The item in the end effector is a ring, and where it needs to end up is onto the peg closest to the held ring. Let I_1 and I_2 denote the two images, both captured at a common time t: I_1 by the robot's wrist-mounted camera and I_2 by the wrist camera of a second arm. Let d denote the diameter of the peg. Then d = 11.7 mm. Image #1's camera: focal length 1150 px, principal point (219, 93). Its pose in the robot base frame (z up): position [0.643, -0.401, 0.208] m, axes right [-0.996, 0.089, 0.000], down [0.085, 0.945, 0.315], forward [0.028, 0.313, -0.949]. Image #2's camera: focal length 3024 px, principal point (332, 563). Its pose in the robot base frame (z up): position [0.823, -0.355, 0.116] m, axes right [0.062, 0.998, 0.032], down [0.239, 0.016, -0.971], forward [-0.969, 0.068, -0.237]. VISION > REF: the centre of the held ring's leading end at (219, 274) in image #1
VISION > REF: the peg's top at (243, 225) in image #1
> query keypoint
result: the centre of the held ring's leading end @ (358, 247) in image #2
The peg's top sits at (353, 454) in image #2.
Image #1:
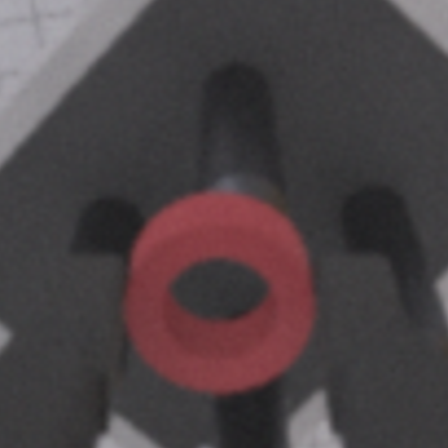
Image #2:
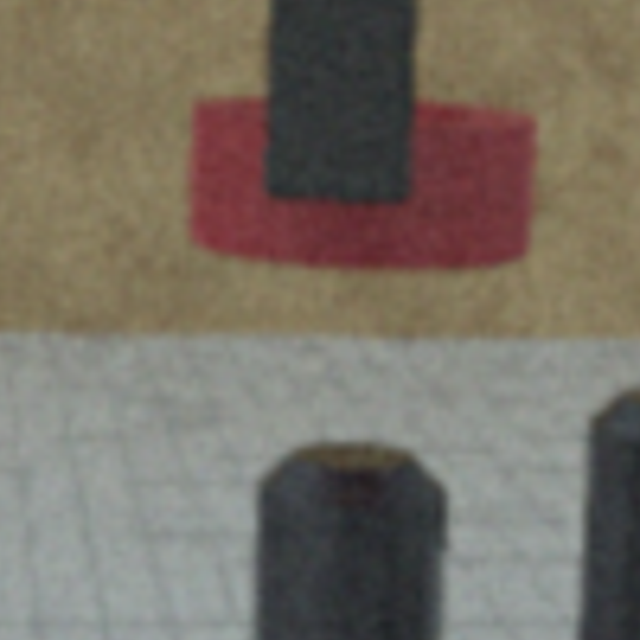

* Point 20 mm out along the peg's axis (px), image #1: (246, 305)
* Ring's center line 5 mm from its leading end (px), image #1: (219, 296)
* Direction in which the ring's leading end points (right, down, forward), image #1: [0.00, -0.33, 0.95]
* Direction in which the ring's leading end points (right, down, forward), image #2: [-0.04, 0.97, 0.24]
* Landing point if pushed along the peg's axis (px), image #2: (351, 464)
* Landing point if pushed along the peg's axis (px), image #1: (219, 225)

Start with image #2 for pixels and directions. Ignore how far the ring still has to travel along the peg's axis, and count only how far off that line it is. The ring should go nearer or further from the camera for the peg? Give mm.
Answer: Further, 3 mm.

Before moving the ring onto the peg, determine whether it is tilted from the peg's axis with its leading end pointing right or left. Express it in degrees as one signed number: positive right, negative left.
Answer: -1
